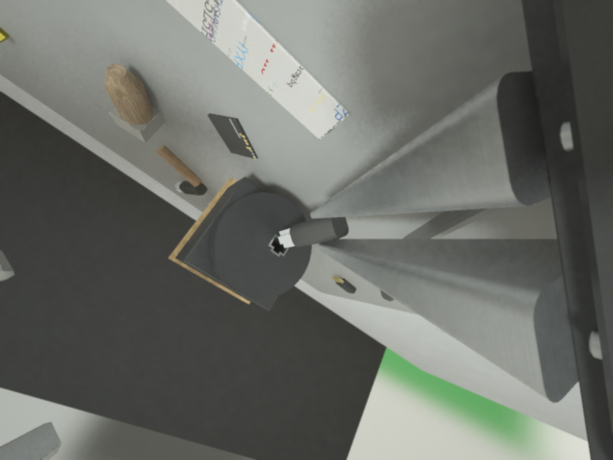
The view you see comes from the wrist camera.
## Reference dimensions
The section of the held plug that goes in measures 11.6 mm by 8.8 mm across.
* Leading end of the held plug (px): (285, 238)
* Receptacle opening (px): (279, 245)
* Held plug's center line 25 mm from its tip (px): (307, 233)
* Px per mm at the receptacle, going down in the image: 1.4
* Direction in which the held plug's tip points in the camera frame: [-0.61, 0.16, 0.78]
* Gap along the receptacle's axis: 4.8 mm
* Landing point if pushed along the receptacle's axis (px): (282, 238)
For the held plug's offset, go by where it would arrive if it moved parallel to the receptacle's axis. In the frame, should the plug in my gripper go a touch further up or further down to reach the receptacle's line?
down
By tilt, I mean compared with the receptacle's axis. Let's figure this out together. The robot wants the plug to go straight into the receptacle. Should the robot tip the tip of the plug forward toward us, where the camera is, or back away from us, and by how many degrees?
Back away from us, 4 degrees.
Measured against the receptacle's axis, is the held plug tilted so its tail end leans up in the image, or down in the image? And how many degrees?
6° up
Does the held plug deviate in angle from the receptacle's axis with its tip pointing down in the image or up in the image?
Down
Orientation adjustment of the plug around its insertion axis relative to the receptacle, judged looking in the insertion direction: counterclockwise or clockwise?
counterclockwise
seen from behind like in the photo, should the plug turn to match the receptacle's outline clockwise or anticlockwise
anticlockwise
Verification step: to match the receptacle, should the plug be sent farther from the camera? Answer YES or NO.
NO
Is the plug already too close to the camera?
No
